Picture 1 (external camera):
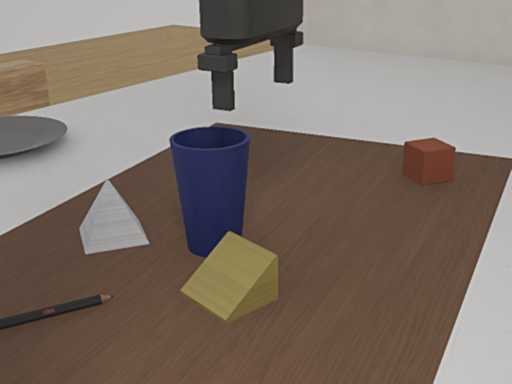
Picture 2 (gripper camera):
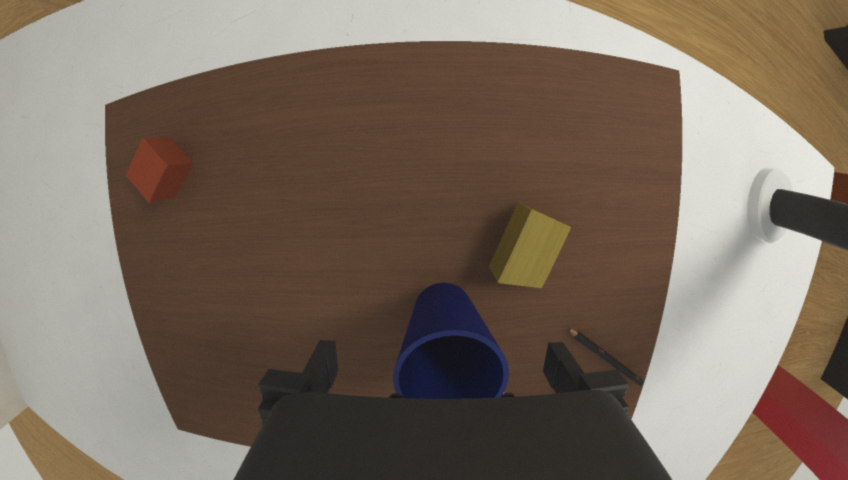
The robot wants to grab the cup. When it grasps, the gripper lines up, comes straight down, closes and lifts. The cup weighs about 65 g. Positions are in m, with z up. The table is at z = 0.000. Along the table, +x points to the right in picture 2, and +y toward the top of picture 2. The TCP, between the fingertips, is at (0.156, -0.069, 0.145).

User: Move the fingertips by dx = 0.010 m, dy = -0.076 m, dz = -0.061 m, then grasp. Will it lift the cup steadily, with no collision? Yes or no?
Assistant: No

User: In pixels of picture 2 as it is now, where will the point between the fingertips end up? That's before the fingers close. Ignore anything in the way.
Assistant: (449, 401)

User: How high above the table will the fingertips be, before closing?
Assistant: 0.084 m
